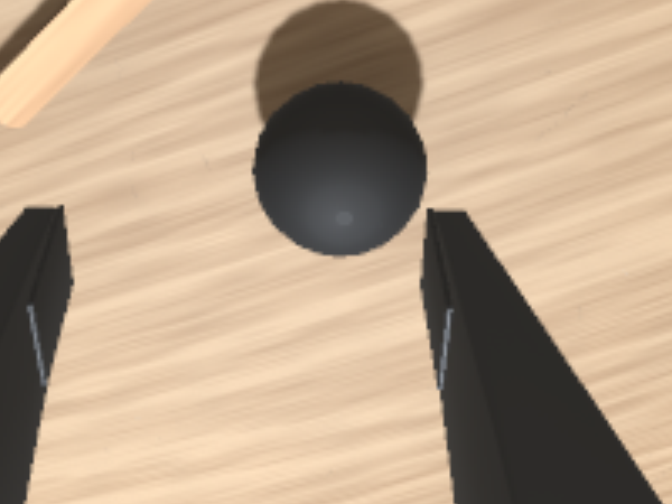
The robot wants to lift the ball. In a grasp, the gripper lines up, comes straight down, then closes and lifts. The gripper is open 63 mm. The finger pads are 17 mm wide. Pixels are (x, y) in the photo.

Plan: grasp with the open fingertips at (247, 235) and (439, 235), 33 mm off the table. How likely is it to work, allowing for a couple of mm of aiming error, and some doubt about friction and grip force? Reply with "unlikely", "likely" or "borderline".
borderline
